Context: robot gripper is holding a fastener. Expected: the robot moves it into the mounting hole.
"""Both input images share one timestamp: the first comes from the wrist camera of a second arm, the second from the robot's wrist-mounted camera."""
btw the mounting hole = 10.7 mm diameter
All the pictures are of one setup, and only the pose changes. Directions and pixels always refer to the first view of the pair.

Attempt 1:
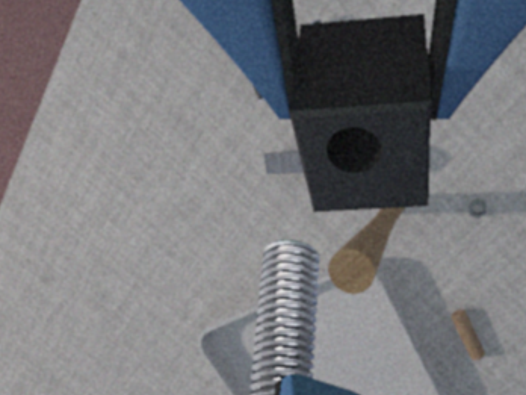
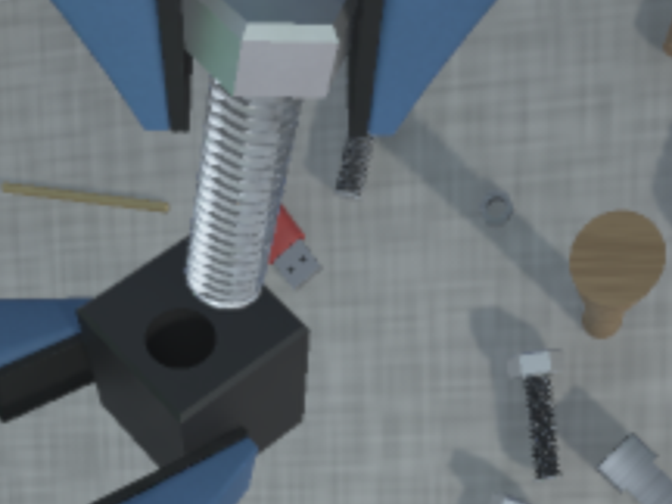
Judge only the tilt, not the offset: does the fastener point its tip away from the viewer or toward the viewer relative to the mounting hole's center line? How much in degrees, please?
10° toward
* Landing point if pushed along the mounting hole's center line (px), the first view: [302, 158]

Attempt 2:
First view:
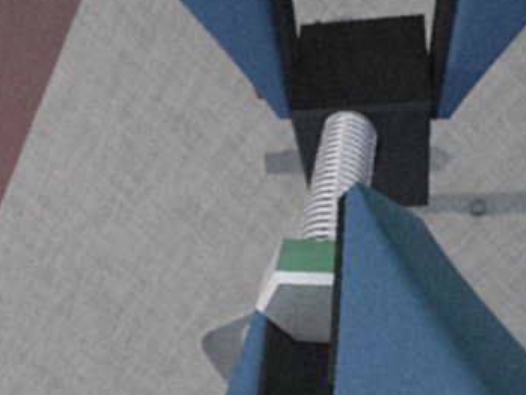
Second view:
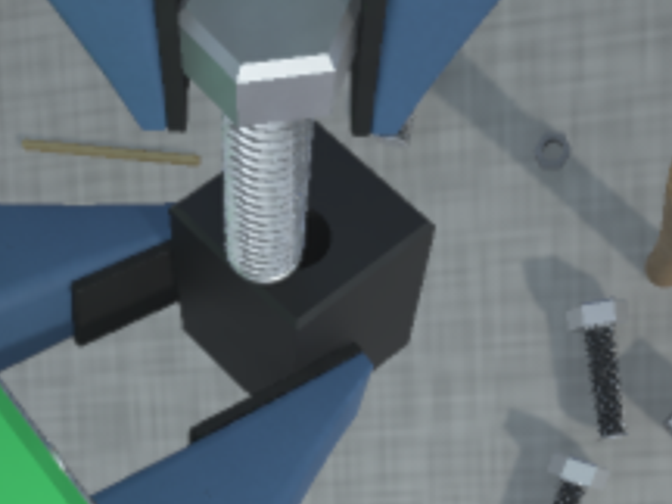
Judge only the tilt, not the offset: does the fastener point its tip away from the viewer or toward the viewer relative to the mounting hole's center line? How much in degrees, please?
2° away
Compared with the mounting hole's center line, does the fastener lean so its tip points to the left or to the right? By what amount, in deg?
5° right
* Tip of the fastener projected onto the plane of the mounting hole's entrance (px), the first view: [350, 129]

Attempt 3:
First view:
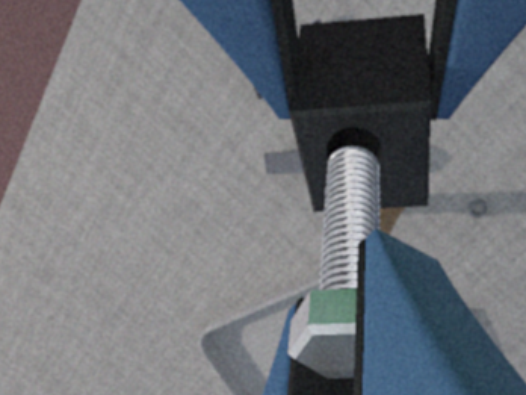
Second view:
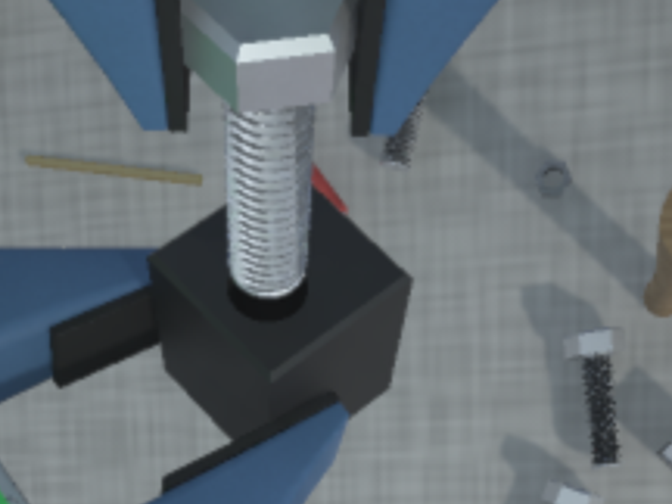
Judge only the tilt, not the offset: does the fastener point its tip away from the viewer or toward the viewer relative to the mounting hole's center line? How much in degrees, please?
0°
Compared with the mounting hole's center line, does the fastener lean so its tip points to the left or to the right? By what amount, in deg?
0°
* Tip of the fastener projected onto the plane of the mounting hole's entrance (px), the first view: [354, 151]
